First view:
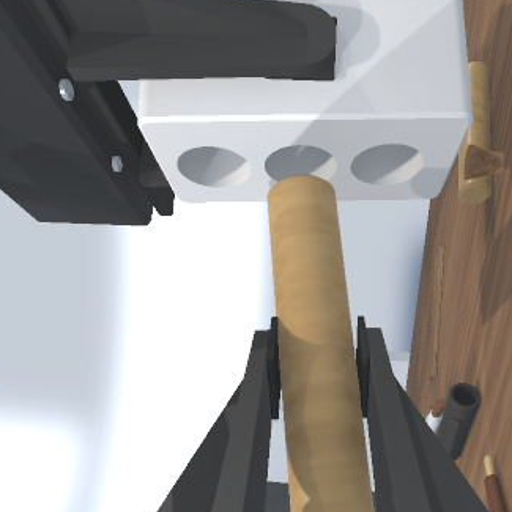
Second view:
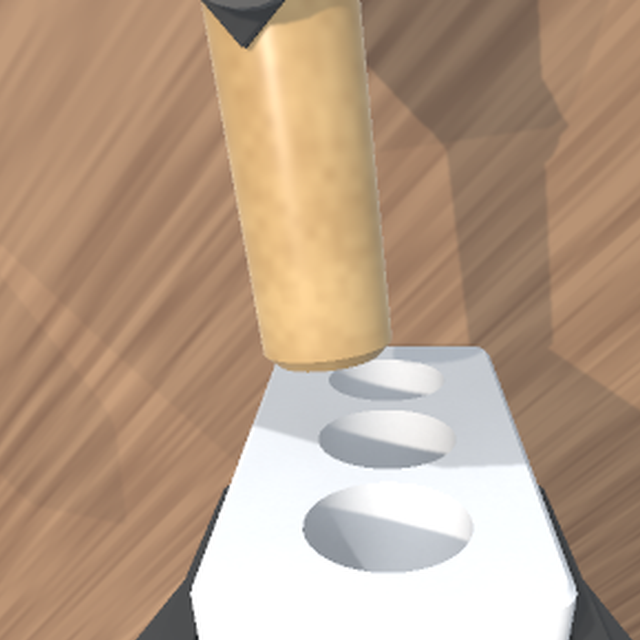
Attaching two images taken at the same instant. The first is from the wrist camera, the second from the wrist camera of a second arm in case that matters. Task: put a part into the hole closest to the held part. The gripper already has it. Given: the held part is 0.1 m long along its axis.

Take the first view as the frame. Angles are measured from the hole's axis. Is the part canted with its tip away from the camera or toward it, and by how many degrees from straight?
Tip away from the camera, 6°
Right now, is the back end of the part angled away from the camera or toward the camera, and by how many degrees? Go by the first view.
Toward the camera, 6 degrees
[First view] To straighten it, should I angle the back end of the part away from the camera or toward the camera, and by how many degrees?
Away from the camera, 6 degrees
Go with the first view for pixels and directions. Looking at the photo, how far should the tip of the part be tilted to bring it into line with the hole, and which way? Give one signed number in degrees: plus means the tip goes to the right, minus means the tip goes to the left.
4°
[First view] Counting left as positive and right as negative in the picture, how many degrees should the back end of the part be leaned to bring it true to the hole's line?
4°
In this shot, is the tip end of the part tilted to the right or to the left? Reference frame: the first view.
It's tilted to the left.
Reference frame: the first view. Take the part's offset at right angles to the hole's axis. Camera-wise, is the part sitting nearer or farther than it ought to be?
nearer
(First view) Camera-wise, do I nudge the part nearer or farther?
farther
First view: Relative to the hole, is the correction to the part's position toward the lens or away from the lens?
Away from the lens
